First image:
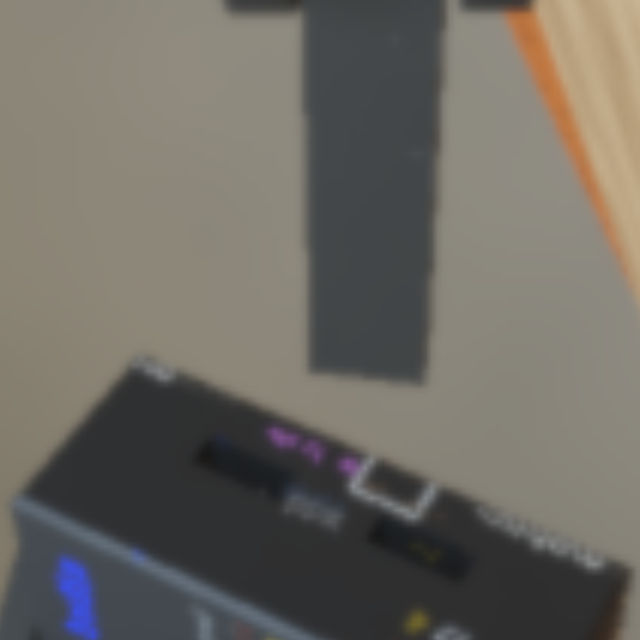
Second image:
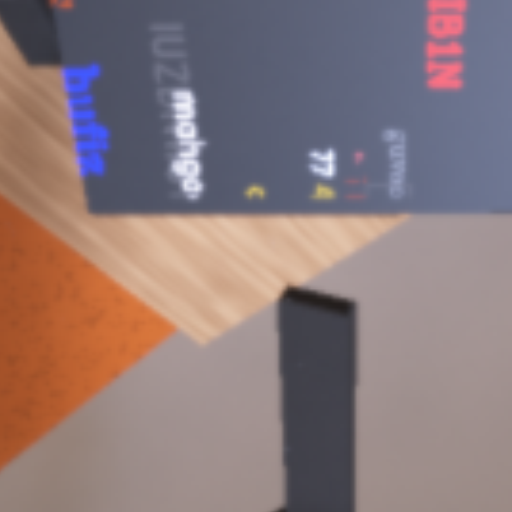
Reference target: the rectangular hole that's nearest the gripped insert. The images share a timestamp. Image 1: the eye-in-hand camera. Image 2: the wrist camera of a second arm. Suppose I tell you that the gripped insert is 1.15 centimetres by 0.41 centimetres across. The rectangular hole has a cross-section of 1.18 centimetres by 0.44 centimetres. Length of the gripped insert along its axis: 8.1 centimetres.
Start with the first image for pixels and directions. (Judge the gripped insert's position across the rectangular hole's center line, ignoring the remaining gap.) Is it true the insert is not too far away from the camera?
No
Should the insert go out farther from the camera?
No
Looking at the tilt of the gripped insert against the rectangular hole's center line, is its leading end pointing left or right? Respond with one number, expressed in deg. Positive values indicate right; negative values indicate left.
0
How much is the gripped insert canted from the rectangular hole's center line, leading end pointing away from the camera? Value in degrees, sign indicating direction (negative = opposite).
1
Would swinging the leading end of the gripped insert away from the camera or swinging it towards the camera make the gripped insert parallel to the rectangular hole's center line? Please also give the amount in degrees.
1 degree towards
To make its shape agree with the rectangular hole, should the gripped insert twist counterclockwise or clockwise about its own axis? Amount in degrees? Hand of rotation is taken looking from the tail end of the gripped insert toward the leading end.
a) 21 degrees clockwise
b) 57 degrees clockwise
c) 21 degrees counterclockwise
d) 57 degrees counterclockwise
a
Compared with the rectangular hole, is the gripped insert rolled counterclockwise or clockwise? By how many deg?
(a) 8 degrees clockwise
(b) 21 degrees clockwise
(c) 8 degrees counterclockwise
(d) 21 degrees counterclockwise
d
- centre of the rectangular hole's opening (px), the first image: (421, 547)
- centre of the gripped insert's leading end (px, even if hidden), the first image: (369, 366)
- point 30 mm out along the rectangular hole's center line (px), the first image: (428, 363)
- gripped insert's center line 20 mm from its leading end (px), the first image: (371, 224)
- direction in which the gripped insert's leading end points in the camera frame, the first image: [-0.02, 0.71, 0.70]
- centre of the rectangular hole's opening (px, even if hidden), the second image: (264, 151)
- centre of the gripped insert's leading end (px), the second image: (316, 298)
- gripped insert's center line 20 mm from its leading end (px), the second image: (318, 396)
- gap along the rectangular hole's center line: 26.1 mm
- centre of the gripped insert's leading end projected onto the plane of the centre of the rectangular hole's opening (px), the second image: (311, 151)
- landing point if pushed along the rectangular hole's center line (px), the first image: (368, 524)
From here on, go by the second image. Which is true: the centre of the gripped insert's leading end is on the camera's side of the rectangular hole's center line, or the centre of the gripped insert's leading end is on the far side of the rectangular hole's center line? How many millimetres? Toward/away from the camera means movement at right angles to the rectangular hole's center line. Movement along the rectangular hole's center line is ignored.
0.6 mm to the camera's side
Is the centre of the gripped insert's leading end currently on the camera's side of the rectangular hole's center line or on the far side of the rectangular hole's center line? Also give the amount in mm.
0.6 mm to the camera's side
